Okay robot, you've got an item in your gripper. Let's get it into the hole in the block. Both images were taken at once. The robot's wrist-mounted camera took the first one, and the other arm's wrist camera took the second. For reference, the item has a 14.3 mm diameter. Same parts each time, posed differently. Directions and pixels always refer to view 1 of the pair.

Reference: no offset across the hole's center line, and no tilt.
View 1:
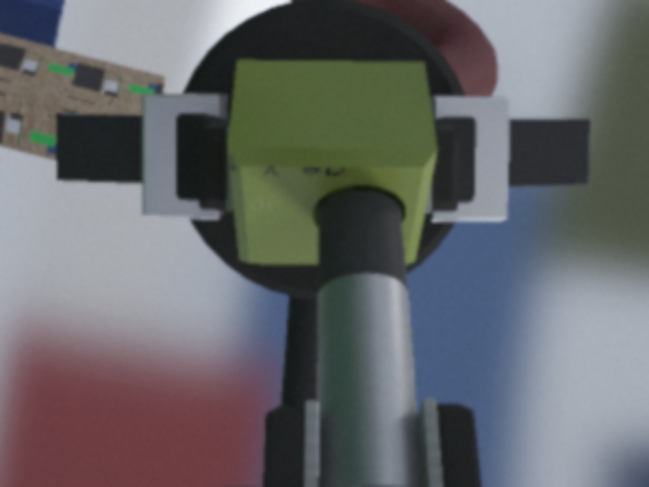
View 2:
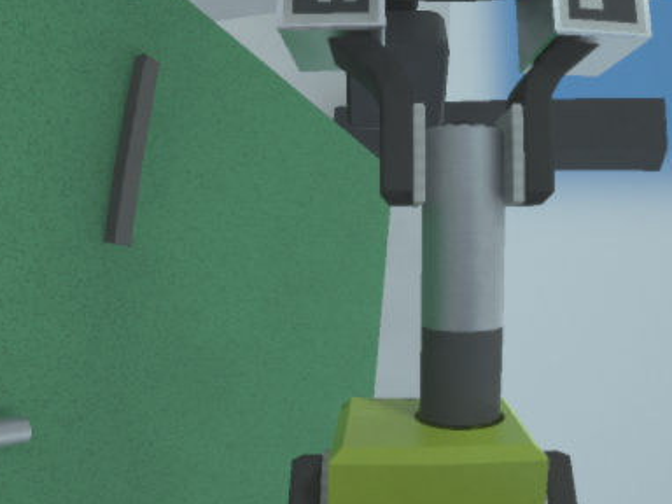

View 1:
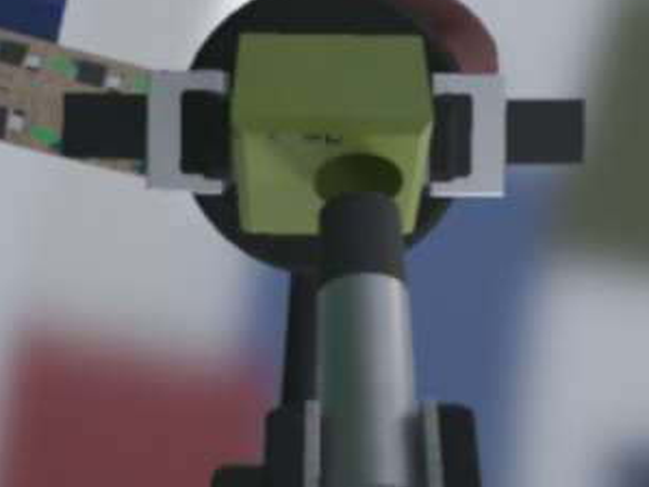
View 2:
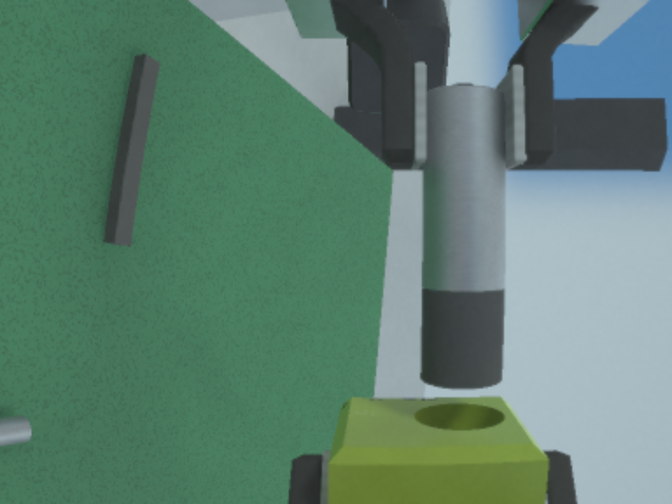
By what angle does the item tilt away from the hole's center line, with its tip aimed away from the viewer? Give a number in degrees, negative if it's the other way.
0
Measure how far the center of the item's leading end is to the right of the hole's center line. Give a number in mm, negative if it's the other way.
0.0
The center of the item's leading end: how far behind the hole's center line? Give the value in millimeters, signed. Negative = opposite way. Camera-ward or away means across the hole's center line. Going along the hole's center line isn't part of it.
+0.5

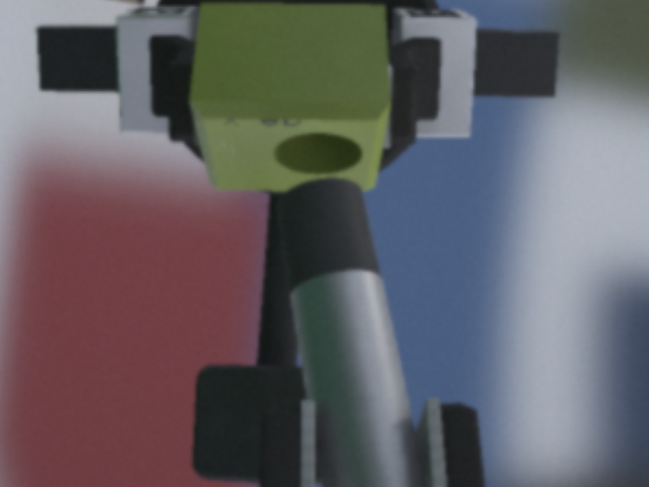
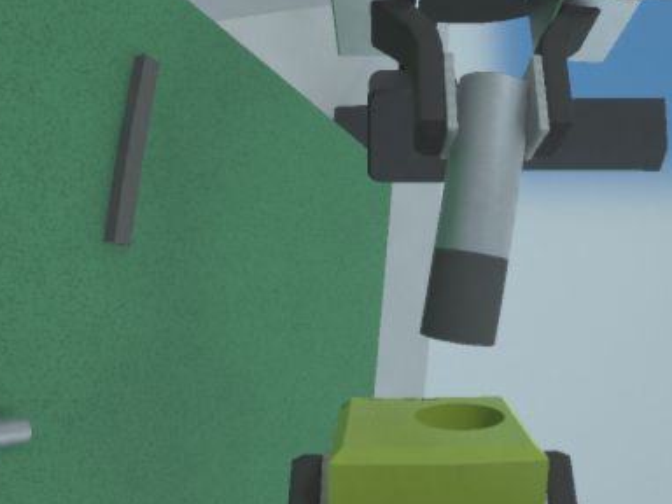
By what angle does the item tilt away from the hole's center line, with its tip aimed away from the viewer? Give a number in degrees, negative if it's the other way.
+4
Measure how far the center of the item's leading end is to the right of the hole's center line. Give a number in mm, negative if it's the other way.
+0.2
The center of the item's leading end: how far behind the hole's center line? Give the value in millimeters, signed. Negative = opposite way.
-8.0

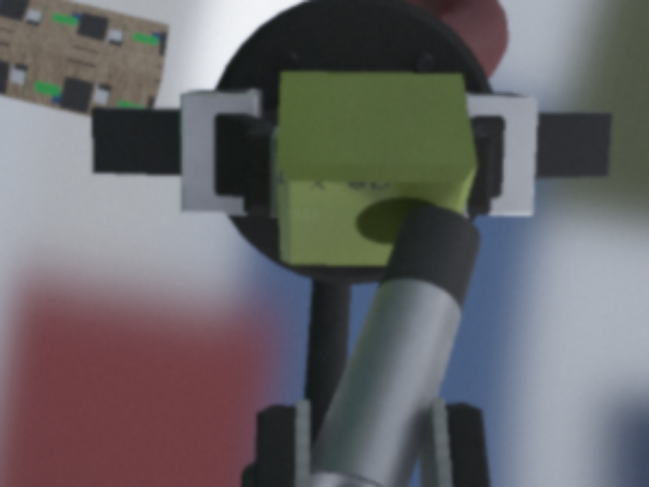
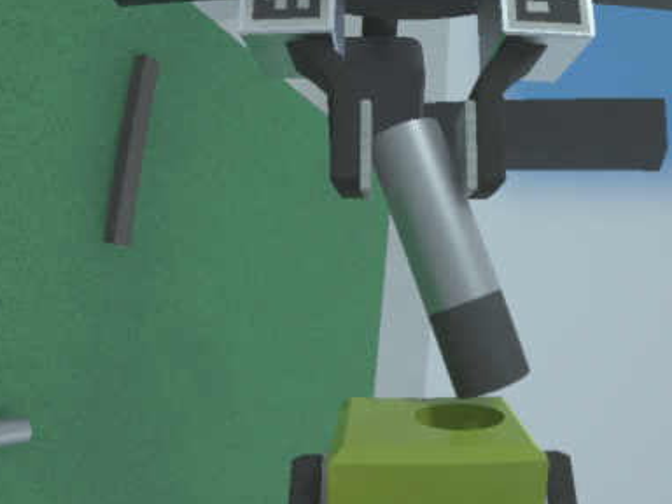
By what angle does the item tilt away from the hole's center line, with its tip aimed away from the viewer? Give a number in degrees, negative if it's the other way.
+11
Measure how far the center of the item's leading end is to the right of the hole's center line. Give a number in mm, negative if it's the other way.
+7.1
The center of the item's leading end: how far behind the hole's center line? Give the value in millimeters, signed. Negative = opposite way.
-2.4
